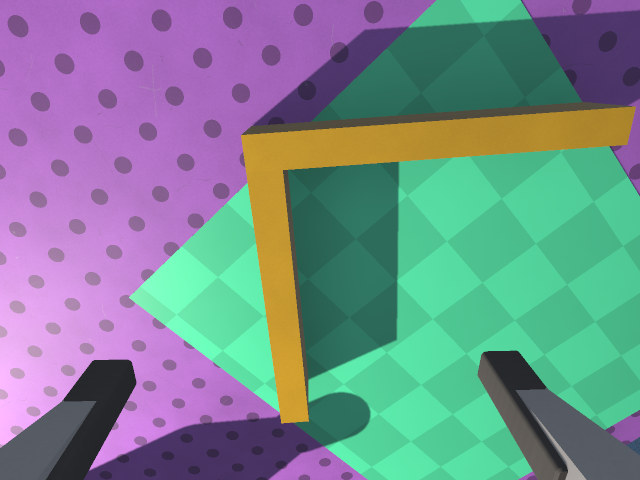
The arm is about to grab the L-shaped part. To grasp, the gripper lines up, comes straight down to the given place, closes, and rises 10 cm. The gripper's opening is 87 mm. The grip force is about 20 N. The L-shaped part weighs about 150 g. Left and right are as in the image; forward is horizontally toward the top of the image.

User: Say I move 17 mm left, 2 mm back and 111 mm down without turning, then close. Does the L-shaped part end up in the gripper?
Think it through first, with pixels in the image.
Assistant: Open fingertips: [190, 225] and [359, 223]
Their height above the table: 11 mm
Way in: clear.
The fingers overlap it by 22 mm from their tips.
Width at the pads: 15 mm
Once gripped, the pads press on it head-on.
Weight: about 150 g
Center of mass: [354, 217], 40 mm horizontally from the middle of where it's gripped
The pads can hold that.
Answer: Yes

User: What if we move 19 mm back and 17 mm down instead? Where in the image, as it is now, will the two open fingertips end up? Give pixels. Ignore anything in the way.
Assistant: [168, 381] and [447, 374]

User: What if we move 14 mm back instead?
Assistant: [145, 415] and [470, 406]

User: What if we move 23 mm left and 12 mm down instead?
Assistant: [69, 343] and [382, 337]

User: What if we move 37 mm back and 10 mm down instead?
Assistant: [169, 445] and [447, 437]
